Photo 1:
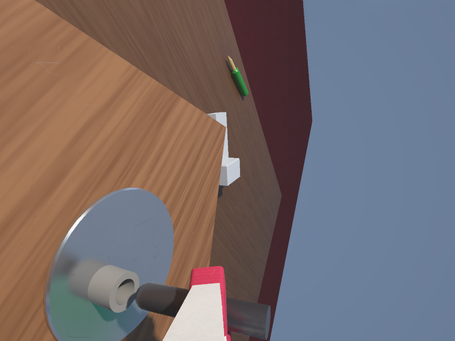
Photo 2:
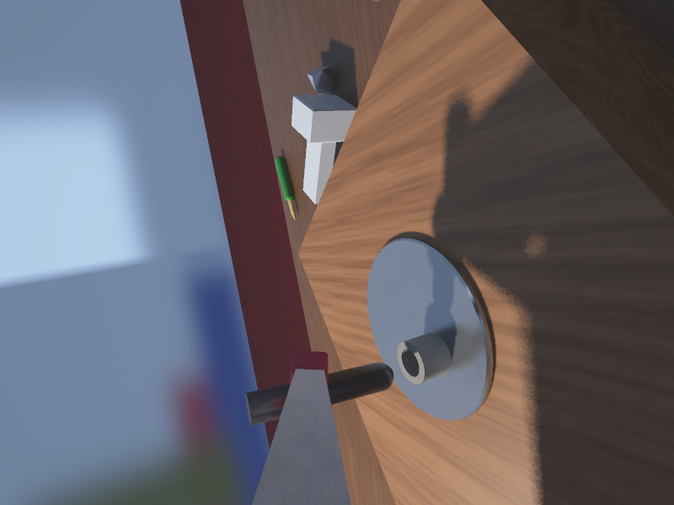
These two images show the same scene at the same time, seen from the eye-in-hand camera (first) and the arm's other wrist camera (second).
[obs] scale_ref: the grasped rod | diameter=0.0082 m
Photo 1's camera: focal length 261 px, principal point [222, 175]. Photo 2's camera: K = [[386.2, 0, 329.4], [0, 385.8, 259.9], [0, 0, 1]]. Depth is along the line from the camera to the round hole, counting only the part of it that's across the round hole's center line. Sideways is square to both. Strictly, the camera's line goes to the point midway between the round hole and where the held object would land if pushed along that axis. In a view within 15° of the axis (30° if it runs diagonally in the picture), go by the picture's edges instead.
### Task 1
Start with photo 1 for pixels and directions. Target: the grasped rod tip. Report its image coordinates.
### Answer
[138, 293]
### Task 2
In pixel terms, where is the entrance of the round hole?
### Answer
[125, 291]
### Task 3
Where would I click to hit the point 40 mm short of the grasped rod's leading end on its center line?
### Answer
[261, 320]
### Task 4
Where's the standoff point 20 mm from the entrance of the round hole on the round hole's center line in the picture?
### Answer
[174, 310]
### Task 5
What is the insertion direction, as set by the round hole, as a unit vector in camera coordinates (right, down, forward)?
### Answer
[-0.90, -0.08, 0.43]
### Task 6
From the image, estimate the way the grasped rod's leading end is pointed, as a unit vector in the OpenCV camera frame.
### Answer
[-0.94, -0.03, 0.34]
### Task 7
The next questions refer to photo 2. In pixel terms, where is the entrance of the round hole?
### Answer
[410, 362]
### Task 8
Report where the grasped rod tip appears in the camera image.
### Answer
[392, 373]
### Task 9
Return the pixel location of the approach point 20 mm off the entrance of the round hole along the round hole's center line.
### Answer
[351, 384]
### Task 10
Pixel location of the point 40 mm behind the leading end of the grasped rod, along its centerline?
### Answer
[255, 407]
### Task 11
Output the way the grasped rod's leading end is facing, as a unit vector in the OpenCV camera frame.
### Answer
[0.94, -0.13, 0.32]
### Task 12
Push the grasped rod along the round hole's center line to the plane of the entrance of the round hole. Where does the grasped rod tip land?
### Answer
[409, 367]
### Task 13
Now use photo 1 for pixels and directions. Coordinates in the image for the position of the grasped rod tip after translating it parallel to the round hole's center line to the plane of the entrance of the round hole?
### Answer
[123, 288]
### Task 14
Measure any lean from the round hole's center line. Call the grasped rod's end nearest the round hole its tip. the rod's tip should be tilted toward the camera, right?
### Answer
no
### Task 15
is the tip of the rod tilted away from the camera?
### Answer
no
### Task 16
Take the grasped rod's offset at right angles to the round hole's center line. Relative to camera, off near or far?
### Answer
Near
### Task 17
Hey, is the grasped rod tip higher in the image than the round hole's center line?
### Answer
Yes
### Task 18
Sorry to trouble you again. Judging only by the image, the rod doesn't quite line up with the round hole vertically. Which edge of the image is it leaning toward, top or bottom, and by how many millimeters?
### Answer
Top, 0.8 mm
